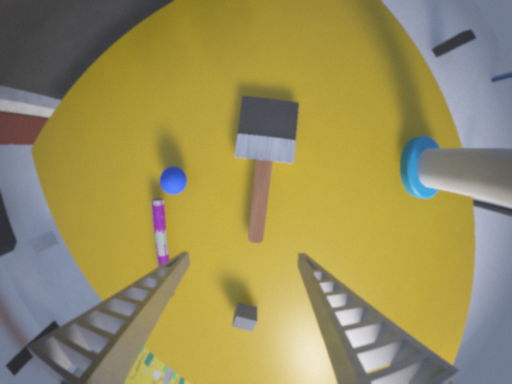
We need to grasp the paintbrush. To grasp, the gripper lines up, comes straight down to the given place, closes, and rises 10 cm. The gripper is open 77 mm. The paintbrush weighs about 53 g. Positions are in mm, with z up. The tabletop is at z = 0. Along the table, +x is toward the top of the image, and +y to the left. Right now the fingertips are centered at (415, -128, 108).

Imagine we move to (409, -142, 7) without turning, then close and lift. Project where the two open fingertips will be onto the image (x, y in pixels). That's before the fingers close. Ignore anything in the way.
(227, 224) and (292, 224)

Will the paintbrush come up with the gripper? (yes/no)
yes

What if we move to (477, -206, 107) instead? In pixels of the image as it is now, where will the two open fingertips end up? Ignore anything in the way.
(302, 170) and (397, 173)

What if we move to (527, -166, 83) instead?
(243, 103) and (340, 107)
